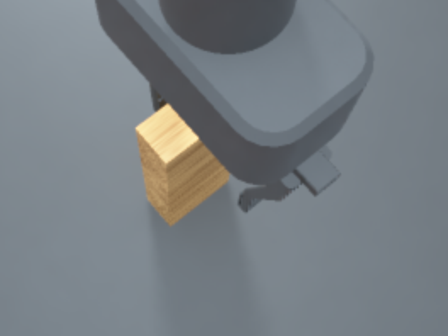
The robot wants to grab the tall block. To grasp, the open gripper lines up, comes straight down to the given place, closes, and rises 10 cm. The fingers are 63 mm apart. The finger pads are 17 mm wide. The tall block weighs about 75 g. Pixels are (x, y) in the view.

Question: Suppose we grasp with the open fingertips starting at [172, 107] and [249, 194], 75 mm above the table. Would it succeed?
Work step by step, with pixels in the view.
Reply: Way in: clear.
The fingers overlap it by 40 mm from their tips.
Width at the pads: 24 mm
Once gripped, the pads press on it head-on.
Weight: about 75 g
Center of mass: [188, 158], 8 mm horizontally from the middle of where it's gripped
The pads can hold that.
Answer: Yes
